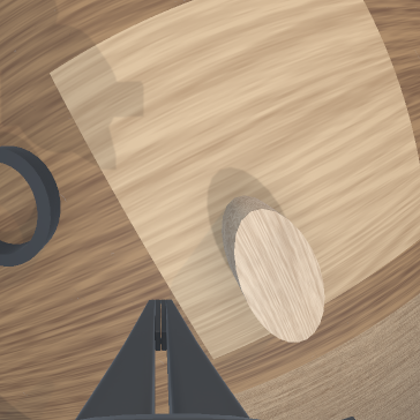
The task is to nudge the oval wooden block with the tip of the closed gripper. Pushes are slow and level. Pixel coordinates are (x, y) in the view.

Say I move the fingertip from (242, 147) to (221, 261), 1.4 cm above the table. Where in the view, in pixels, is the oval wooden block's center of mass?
(275, 273)

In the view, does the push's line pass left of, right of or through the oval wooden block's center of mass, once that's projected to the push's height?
Left of it

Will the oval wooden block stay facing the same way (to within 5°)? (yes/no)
no
